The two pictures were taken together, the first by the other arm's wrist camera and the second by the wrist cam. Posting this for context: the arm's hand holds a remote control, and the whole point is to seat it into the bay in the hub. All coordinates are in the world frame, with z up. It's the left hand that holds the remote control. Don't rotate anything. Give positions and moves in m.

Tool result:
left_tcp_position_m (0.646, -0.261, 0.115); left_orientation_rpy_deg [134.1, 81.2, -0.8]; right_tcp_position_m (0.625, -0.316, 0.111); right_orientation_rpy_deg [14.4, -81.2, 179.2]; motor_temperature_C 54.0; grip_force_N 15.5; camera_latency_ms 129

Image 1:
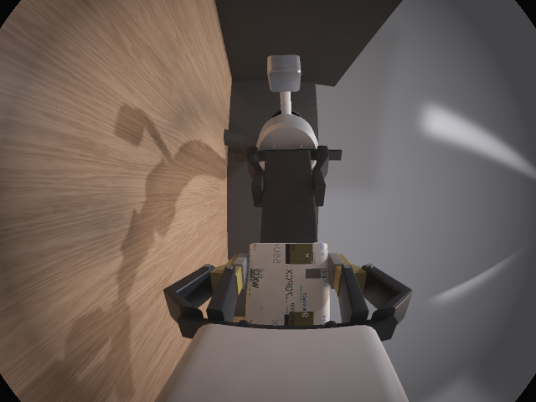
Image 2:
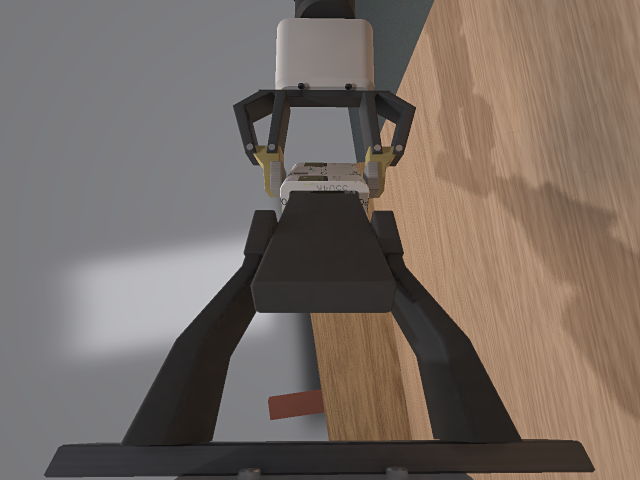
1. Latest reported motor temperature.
54.0 C
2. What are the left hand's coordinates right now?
(0.646, -0.261, 0.115)
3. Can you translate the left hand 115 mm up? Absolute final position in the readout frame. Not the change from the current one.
(0.646, -0.261, 0.230)
